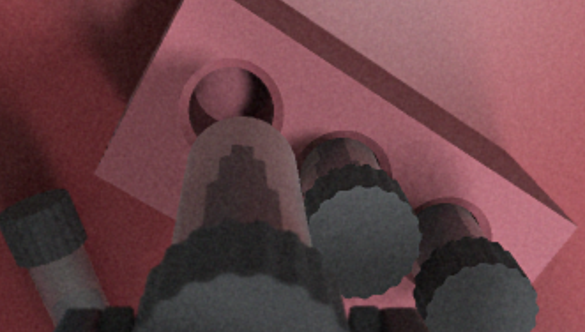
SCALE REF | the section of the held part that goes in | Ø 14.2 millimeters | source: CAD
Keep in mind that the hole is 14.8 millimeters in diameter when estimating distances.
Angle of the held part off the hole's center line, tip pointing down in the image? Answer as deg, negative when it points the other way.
0

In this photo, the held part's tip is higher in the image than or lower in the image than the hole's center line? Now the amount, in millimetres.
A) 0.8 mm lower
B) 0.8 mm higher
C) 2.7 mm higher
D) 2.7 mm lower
C

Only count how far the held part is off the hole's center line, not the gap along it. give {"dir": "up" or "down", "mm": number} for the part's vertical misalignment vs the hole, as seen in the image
{"dir": "up", "mm": 2.7}

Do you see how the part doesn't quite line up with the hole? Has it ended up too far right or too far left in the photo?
It's ended up too far right.

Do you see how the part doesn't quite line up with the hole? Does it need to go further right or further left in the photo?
It needs to go further left.

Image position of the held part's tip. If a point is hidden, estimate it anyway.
x=241, y=171

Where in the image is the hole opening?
x=231, y=114

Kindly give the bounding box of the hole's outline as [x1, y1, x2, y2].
[188, 69, 274, 157]

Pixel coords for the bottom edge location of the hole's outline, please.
x=231, y=157

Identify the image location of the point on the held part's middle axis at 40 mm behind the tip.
x=241, y=297

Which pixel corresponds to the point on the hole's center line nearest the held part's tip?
x=228, y=192

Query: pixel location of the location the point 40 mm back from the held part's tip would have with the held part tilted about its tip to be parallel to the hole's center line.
x=242, y=297

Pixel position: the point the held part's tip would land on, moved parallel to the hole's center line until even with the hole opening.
x=240, y=97
